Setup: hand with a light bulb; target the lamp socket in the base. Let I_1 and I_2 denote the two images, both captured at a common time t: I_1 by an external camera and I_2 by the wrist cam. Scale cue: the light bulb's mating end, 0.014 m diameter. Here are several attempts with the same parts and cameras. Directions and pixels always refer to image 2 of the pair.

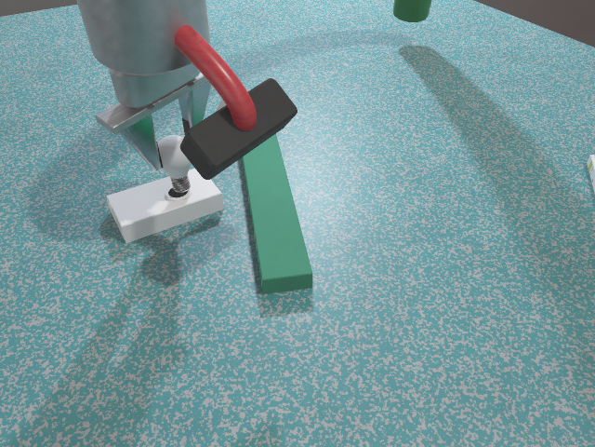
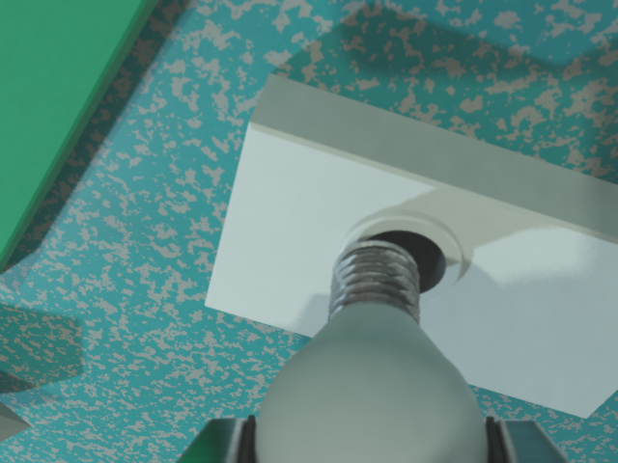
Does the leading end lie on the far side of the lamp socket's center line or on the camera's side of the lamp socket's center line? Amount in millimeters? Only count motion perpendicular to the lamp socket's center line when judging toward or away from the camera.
0.7 mm to the camera's side
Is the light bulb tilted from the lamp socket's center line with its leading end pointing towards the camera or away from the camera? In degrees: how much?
0°
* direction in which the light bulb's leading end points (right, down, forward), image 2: [0.10, -0.64, 0.76]

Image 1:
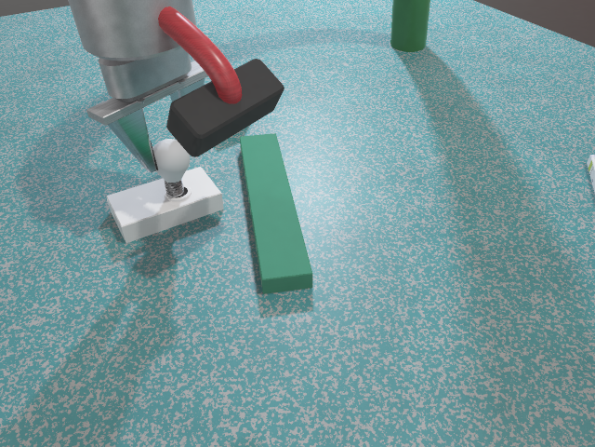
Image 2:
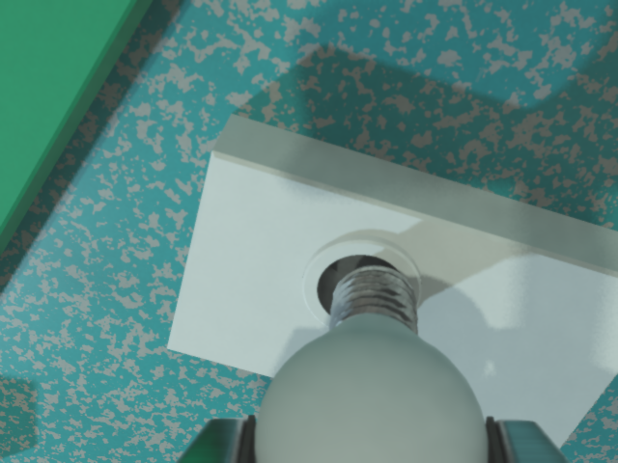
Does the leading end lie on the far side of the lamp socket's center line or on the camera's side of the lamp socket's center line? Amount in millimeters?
0.6 mm to the far side
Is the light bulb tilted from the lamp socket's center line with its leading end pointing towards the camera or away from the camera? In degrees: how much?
2° away
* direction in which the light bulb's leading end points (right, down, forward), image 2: [0.11, -0.48, 0.87]

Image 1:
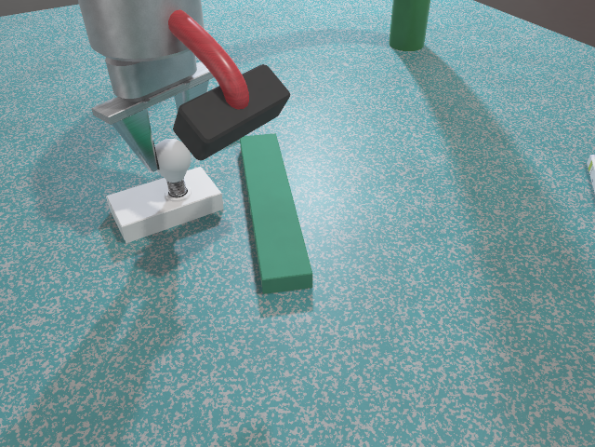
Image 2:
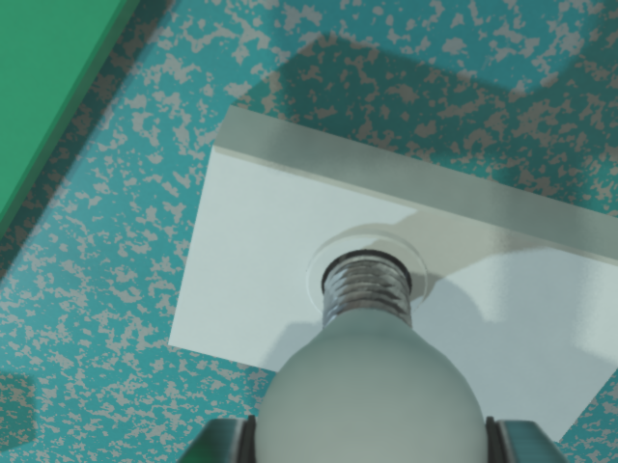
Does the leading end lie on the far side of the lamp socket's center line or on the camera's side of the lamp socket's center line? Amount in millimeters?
0.0 mm
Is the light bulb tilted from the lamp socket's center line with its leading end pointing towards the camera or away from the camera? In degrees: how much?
0°
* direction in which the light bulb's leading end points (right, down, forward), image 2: [0.06, -0.55, 0.83]

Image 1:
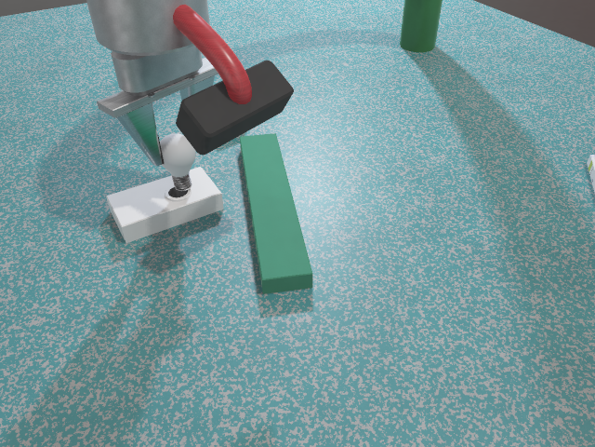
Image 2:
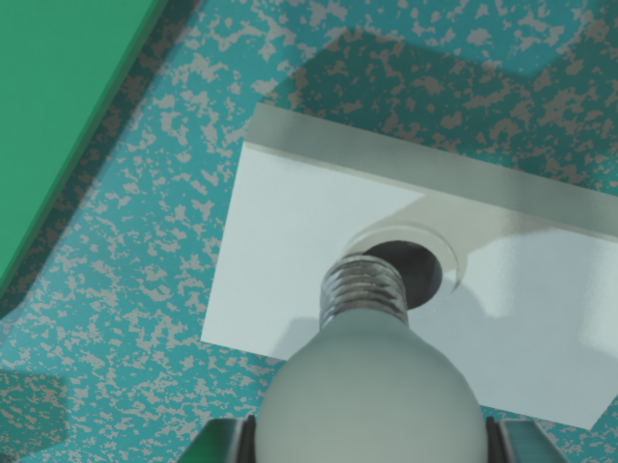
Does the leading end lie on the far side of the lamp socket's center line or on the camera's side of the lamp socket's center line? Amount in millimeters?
0.1 mm to the far side
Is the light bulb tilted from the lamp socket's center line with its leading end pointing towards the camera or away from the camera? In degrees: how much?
0°
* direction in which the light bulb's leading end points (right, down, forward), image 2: [0.04, -0.55, 0.84]

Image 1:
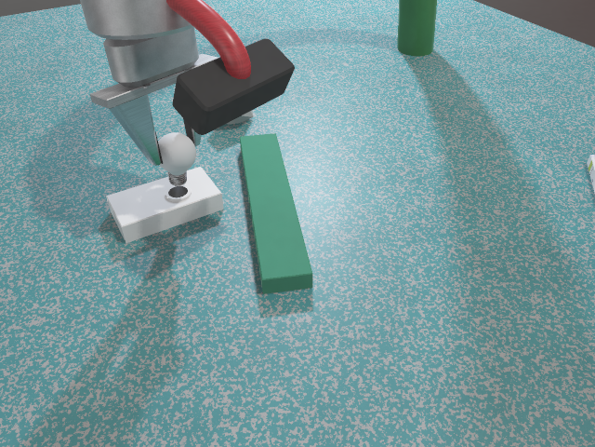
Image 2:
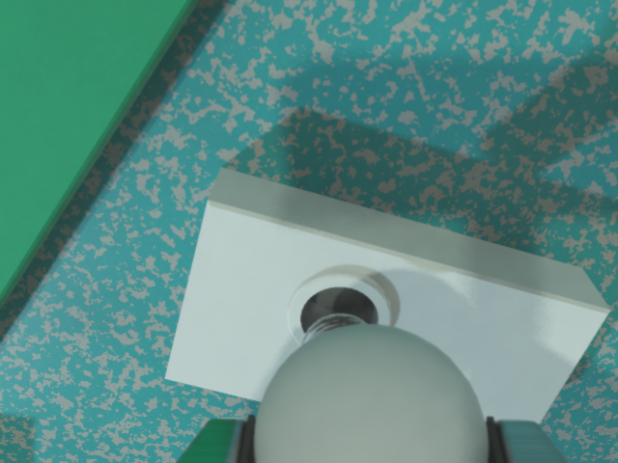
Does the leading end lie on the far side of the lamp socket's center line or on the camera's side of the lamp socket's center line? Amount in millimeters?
2.8 mm to the camera's side
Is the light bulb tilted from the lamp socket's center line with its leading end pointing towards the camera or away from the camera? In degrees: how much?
17° away
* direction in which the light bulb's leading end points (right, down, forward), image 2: [-0.07, -0.18, 0.98]

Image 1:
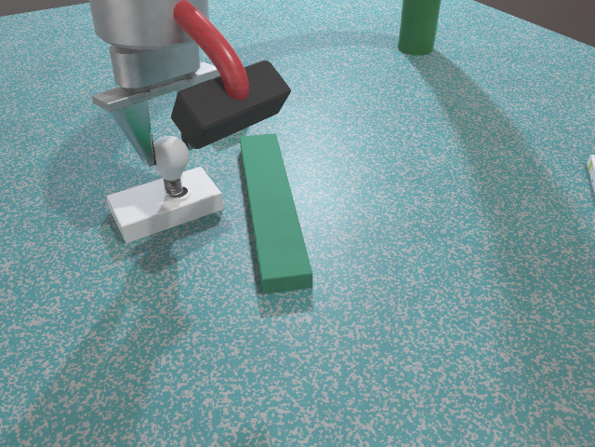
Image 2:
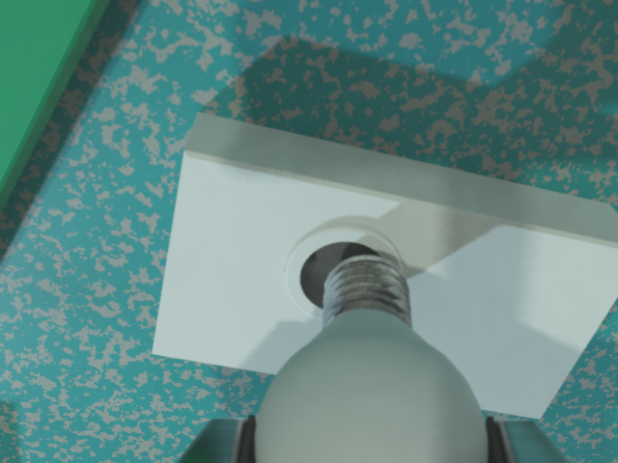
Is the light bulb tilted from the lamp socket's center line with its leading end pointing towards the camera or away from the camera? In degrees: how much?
1° towards
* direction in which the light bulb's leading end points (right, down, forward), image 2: [0.06, -0.55, 0.83]
